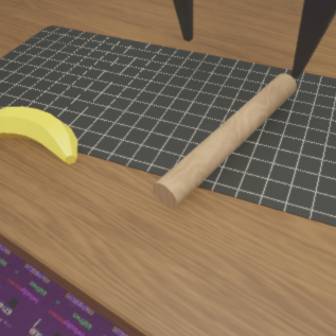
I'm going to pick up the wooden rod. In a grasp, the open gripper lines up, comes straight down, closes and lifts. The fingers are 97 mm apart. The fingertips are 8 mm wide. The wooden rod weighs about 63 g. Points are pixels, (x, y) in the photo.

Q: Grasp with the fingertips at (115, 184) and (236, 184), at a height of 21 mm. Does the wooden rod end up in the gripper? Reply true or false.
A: false
